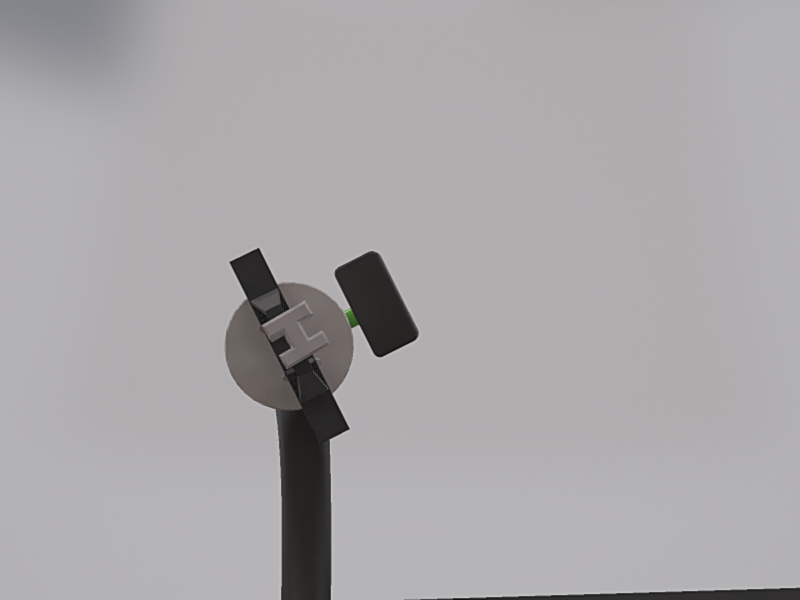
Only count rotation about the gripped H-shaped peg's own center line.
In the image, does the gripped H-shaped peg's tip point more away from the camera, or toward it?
Toward

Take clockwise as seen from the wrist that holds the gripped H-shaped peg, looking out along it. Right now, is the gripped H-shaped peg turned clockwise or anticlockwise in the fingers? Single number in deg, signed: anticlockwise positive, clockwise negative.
-3.7

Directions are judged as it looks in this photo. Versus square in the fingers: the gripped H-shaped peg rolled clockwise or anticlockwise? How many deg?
Anticlockwise, 3.7°
